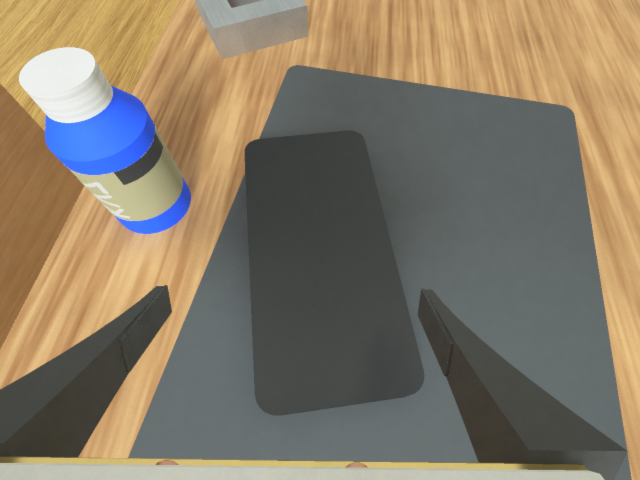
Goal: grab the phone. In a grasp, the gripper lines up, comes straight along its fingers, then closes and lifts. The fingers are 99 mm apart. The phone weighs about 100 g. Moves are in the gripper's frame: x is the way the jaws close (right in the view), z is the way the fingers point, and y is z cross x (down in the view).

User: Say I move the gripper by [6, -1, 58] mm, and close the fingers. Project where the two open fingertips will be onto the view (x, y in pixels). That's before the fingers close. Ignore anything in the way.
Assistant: [223, 240] and [403, 242]

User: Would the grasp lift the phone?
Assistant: Yes
